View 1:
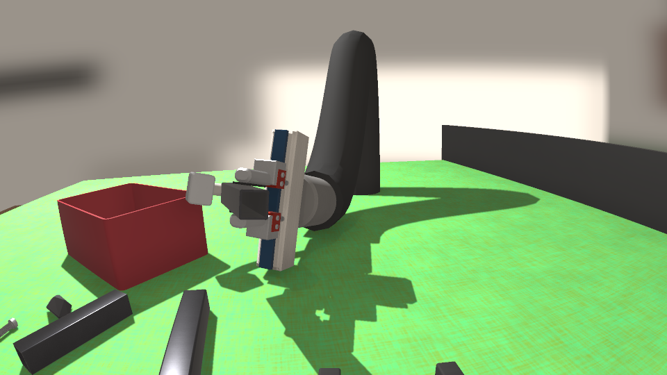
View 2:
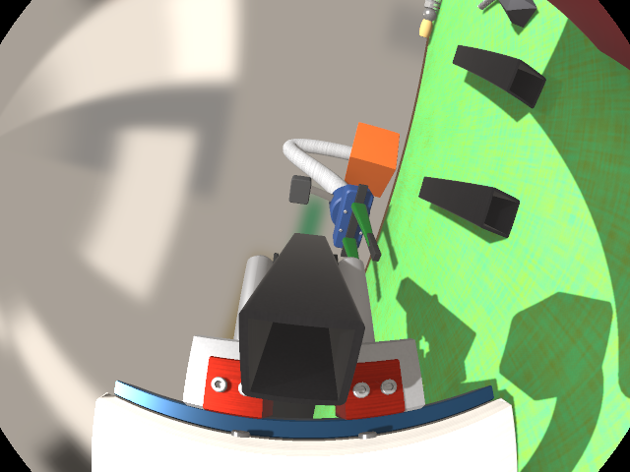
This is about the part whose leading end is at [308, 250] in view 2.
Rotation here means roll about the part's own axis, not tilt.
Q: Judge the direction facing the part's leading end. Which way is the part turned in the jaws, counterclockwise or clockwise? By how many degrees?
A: 5 degrees counterclockwise

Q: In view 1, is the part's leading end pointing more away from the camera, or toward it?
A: toward
